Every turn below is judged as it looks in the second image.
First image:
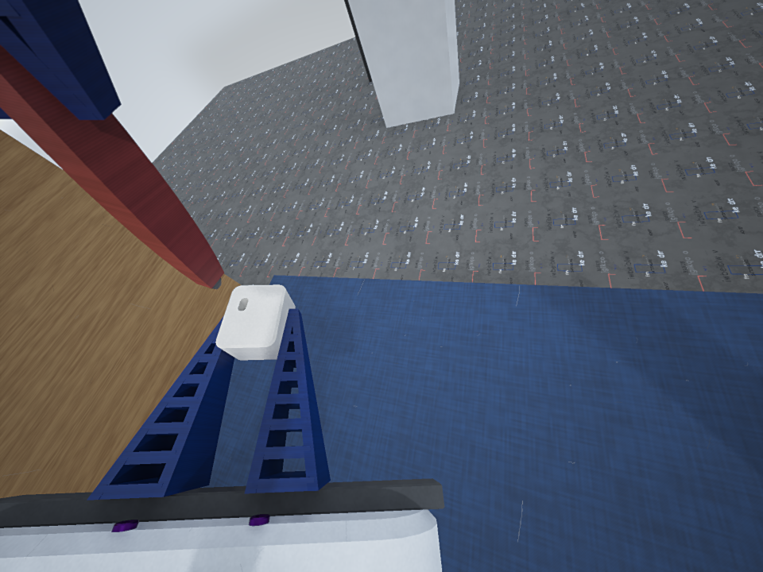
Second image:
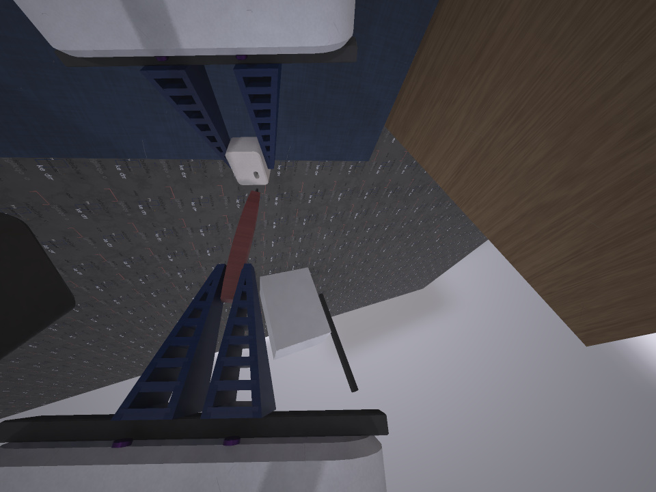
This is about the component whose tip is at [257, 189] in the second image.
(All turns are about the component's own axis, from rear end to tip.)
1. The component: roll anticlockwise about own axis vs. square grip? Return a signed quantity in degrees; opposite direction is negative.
-18

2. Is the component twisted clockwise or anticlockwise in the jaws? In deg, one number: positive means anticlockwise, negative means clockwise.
-18
